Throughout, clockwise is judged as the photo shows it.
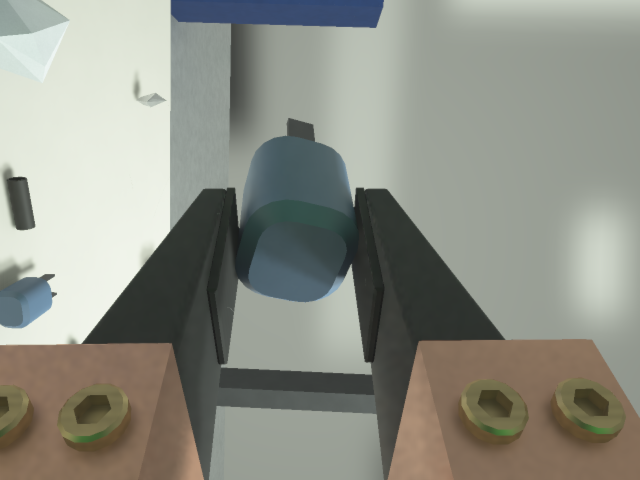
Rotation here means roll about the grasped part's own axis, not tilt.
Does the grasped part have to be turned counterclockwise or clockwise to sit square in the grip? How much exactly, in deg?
counterclockwise, 16 degrees
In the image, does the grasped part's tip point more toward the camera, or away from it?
away
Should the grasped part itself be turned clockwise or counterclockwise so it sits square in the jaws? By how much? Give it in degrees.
counterclockwise, 16 degrees
